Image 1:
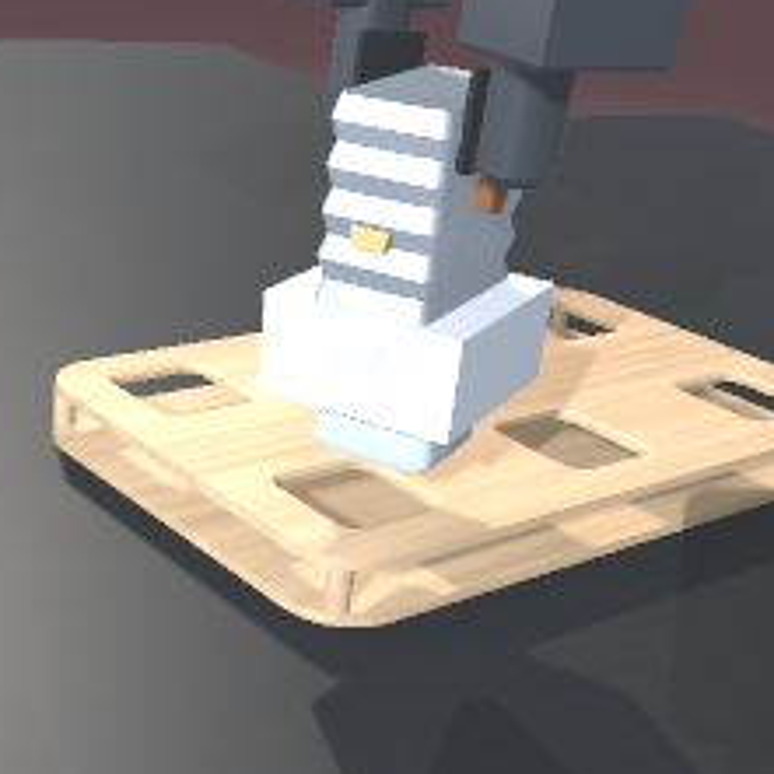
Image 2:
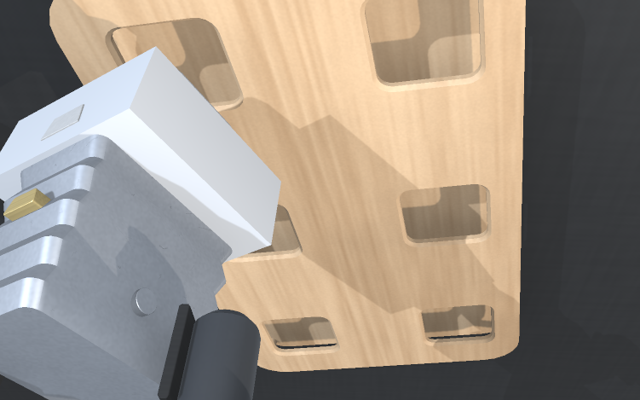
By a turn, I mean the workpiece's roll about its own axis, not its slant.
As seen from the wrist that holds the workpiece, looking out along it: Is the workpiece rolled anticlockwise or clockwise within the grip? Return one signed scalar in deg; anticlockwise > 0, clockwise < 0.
30

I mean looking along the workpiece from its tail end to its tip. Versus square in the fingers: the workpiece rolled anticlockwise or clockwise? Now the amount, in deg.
anticlockwise, 30°
